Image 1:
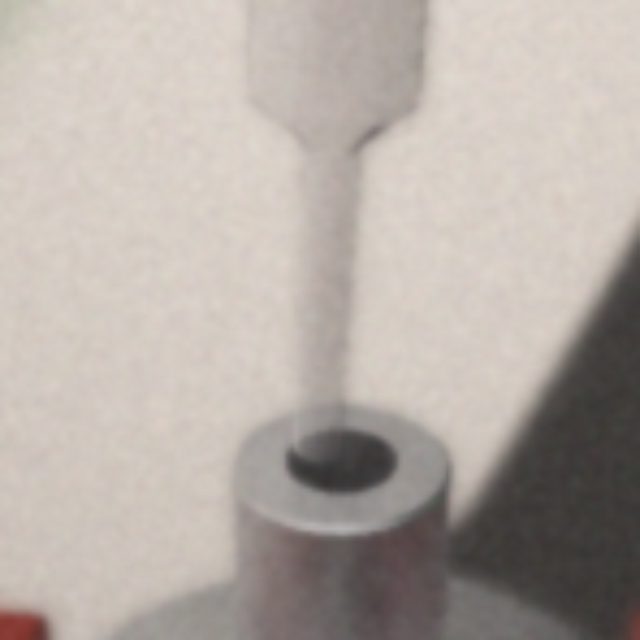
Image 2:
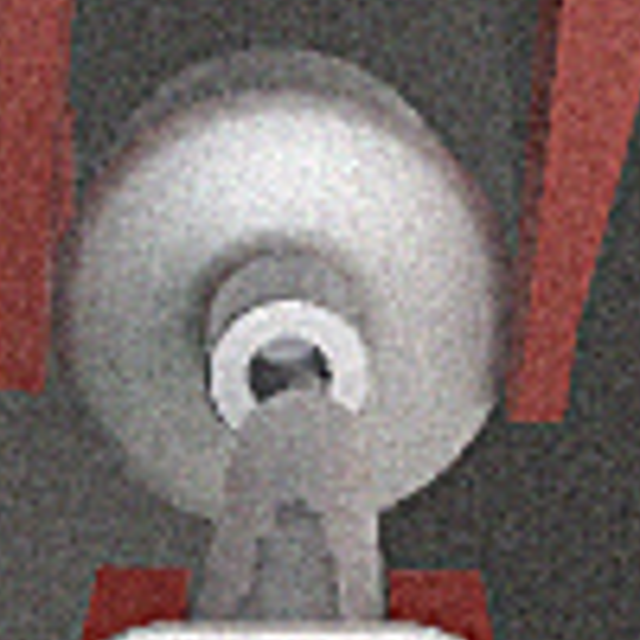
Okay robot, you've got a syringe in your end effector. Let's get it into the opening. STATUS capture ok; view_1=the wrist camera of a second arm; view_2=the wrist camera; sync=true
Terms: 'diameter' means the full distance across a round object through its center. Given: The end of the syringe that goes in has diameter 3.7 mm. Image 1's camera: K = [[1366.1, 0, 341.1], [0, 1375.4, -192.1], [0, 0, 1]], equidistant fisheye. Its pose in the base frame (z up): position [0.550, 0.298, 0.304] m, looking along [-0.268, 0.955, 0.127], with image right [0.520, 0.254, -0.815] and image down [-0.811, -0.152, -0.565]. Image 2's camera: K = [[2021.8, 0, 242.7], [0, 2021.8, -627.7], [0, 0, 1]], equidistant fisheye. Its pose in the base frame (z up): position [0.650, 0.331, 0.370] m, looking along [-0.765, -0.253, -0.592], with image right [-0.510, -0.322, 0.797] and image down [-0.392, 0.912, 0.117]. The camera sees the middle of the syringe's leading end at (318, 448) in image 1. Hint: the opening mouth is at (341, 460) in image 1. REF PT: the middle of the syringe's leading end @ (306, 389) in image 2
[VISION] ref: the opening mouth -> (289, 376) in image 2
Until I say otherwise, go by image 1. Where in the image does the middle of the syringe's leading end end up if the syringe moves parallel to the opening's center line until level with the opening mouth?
(318, 451)
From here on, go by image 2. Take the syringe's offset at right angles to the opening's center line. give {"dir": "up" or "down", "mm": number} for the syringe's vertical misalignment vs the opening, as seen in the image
{"dir": "down", "mm": 1}
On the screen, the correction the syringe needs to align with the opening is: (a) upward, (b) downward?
(a) upward
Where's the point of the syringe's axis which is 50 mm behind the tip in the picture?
(295, 544)
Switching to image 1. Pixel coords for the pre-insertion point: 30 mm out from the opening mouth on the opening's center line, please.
(341, 9)
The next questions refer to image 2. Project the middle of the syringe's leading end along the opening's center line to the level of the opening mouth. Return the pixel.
(305, 388)
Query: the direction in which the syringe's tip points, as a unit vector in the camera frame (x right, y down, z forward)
[0.04, 0.30, 0.95]
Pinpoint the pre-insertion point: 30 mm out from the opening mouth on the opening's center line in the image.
(297, 468)
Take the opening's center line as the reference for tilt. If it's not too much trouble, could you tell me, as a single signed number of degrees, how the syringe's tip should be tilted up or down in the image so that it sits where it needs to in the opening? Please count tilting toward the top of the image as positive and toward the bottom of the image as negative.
+2°
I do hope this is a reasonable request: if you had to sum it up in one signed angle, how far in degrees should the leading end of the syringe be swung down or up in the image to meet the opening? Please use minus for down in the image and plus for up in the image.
+2°
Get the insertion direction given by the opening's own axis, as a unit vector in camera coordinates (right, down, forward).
[0.00, 0.27, 0.96]
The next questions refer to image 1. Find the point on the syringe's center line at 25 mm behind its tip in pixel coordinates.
(334, 90)
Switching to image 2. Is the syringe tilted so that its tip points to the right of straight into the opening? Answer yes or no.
yes
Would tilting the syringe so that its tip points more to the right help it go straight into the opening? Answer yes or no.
no
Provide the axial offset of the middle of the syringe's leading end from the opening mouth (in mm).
0 mm
